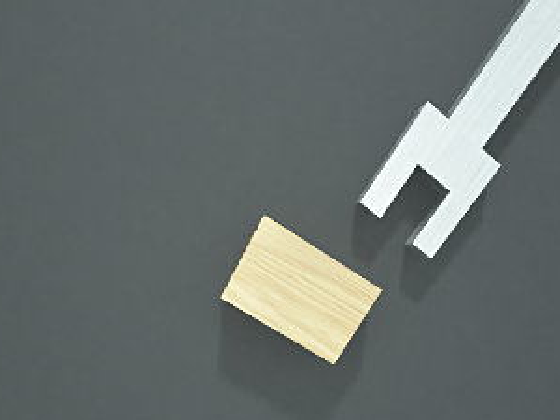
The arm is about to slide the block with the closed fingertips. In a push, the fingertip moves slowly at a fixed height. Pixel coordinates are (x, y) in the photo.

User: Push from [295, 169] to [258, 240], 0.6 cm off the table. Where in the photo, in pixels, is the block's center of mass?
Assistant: [298, 292]

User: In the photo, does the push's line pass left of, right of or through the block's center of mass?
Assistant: Left of it

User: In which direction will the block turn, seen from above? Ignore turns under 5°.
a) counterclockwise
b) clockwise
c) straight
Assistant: a
